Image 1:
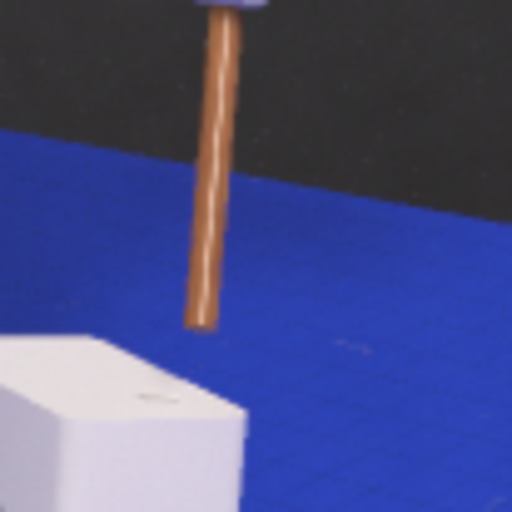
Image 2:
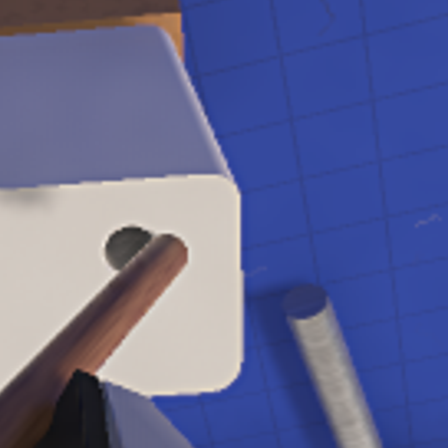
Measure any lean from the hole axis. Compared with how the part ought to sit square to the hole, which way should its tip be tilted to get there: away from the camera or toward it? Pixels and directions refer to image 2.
Toward it
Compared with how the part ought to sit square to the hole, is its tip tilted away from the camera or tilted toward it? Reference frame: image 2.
Away from the camera
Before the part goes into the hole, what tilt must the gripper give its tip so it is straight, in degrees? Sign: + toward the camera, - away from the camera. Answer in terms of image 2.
+16°
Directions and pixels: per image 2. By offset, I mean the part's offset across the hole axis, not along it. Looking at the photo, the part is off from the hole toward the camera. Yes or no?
Yes
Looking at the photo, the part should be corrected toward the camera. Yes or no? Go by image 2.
No
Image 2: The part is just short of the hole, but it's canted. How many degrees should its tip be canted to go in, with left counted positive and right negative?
+17°
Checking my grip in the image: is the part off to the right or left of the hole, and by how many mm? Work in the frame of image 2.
Right, 4 mm
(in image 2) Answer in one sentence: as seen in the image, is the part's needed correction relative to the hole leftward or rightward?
Its needed correction is leftward.
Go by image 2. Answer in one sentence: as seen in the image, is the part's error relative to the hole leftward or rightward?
Its error is rightward.
